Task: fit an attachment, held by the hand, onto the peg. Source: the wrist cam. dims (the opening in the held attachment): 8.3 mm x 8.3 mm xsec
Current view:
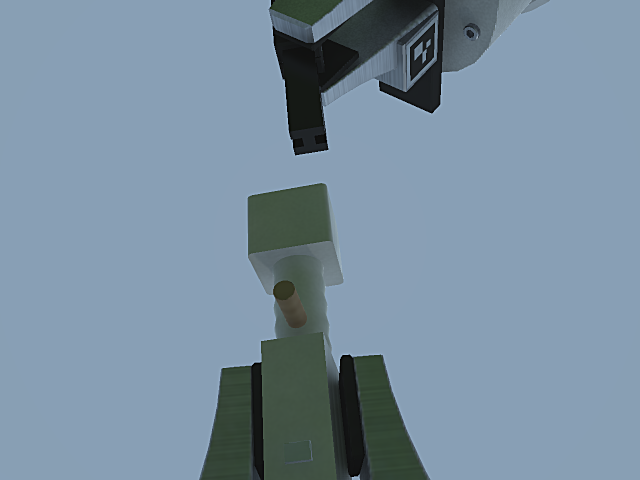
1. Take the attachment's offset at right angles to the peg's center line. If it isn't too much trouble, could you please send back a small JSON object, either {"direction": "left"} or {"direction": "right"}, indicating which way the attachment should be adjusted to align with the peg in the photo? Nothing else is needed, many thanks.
{"direction": "right"}
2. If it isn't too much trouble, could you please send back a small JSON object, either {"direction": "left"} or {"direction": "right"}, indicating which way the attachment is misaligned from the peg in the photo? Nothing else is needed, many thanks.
{"direction": "left"}
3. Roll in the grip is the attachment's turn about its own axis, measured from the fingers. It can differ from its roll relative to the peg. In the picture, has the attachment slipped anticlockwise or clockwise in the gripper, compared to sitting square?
anticlockwise
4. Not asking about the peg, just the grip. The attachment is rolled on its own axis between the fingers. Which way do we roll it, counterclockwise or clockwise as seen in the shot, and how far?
Clockwise, 10°
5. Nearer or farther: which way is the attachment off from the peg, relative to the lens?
Farther
